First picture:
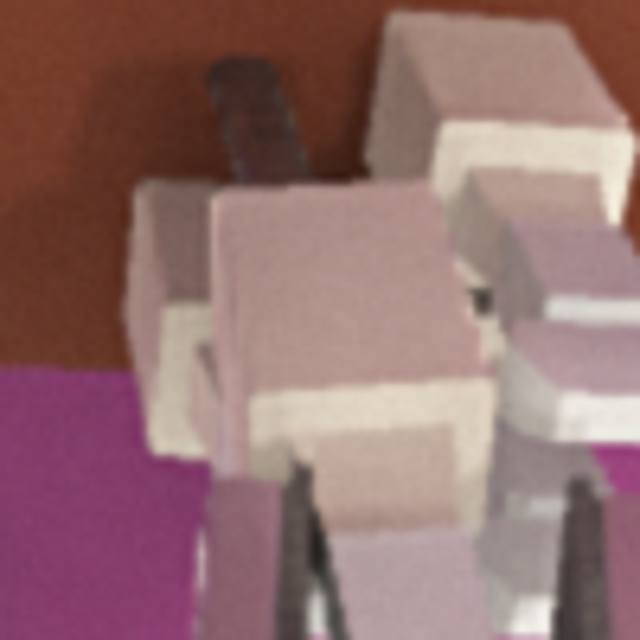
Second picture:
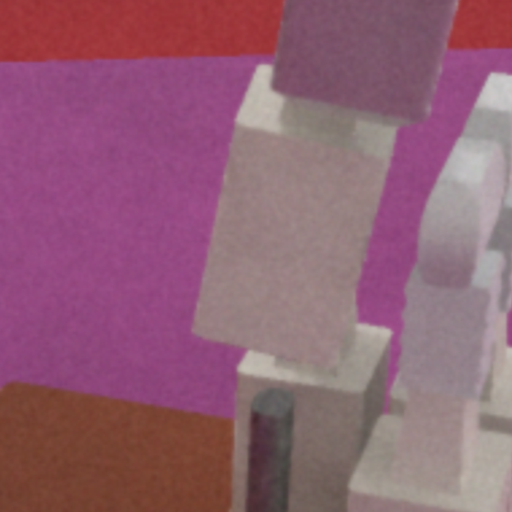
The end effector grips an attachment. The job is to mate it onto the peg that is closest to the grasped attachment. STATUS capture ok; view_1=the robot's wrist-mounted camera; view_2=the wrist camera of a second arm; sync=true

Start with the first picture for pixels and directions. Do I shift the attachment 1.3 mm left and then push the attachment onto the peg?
No. Swing the attachment's rear end 4° right and 8° to the near side, pivoting on its leading end. Roll it 7° clockwise, as seen from its rear end. Then make that move, and push it straight on.
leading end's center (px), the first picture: (321, 264)
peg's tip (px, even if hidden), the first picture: (288, 217)
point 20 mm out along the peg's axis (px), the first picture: (329, 337)
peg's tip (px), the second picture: (272, 401)
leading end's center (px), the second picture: (272, 316)
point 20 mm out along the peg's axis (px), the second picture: (282, 233)
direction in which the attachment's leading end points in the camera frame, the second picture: [-0.16, 0.83, 0.54]
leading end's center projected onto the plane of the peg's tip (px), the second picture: (268, 396)
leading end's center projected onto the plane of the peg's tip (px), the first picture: (302, 208)
